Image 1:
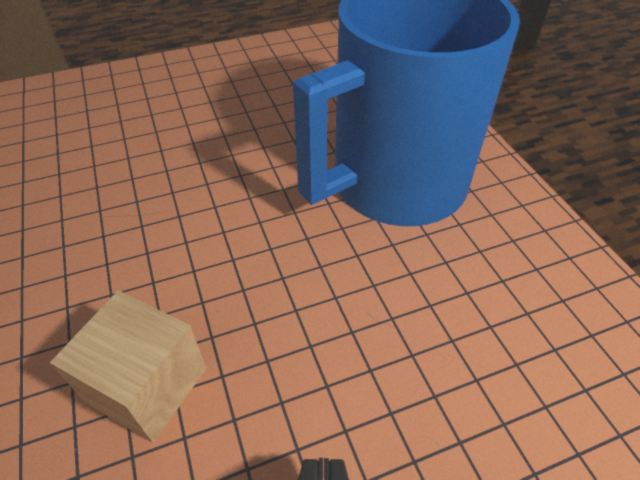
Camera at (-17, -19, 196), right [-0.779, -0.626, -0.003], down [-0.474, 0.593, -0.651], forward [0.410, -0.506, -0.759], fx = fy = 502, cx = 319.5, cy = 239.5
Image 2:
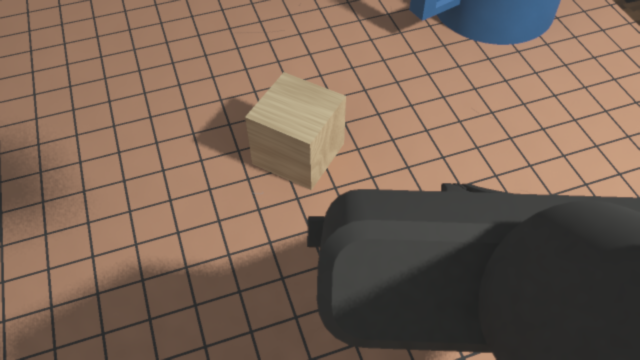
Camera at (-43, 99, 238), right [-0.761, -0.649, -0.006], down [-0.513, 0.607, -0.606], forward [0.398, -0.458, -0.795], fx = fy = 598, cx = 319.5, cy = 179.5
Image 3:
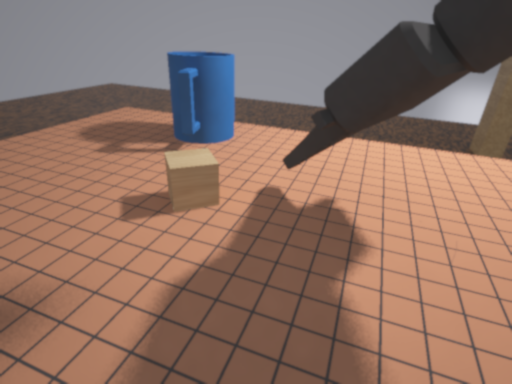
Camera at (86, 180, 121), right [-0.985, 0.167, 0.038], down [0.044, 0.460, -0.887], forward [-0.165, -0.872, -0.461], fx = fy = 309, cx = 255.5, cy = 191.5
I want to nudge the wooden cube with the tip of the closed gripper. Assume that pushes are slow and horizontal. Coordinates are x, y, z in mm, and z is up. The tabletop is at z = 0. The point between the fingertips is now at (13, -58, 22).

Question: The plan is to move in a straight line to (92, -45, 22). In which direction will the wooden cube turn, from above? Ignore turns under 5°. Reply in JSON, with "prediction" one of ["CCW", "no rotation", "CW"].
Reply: {"prediction": "no rotation"}

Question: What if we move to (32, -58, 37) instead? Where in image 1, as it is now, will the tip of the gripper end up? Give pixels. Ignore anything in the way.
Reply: (277, 419)

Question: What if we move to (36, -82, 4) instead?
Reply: (316, 398)
